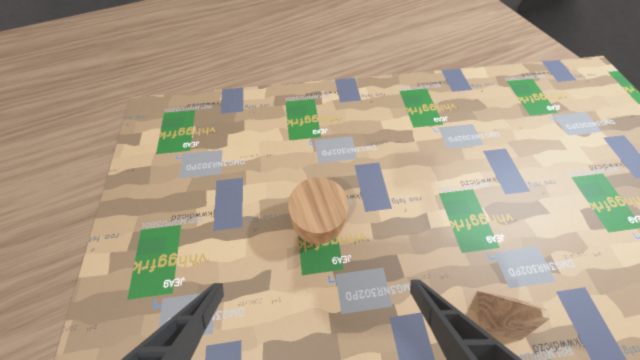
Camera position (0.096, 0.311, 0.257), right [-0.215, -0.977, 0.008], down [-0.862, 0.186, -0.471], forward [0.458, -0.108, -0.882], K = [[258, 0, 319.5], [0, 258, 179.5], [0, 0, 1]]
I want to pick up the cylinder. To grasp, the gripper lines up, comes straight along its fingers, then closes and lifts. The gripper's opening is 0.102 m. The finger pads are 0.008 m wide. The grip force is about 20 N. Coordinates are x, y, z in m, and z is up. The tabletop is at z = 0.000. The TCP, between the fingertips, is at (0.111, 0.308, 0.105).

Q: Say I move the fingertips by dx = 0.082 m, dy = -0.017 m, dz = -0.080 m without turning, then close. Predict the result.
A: It's held firmly, and lifts cleanly.

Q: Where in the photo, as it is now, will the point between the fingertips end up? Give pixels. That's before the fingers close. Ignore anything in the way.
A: (317, 203)

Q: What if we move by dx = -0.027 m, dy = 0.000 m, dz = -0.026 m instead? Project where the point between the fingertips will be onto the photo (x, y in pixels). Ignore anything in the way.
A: (327, 340)

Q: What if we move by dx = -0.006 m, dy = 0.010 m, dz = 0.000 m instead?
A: (301, 304)

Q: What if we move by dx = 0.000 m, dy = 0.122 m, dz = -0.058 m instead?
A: (145, 336)

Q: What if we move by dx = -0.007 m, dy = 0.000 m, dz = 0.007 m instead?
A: (320, 300)

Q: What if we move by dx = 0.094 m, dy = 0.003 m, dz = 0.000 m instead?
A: (284, 150)

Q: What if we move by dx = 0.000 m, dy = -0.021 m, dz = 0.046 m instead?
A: (369, 263)

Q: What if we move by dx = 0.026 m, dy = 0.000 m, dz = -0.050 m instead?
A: (310, 259)

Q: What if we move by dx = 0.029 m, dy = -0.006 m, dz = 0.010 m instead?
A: (316, 229)
